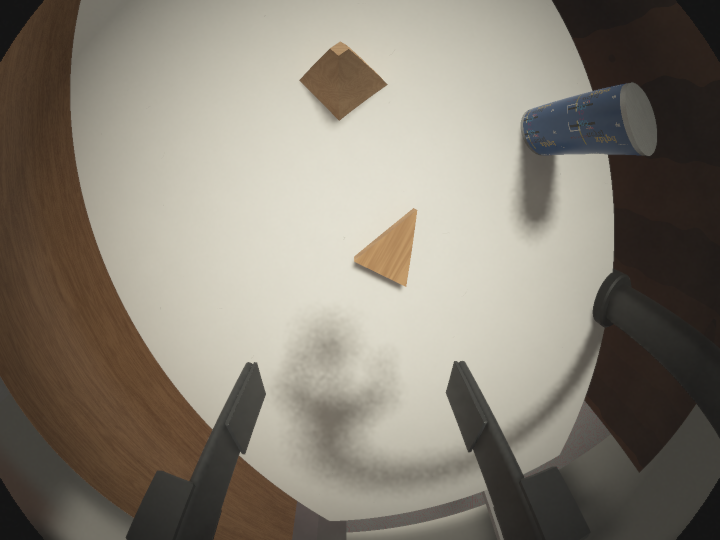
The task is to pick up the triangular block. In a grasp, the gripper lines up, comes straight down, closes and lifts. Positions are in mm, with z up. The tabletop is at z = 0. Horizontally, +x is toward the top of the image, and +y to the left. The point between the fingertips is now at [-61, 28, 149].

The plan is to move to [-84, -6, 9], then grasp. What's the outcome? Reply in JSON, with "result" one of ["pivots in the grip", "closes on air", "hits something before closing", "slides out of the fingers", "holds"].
{"result": "closes on air"}
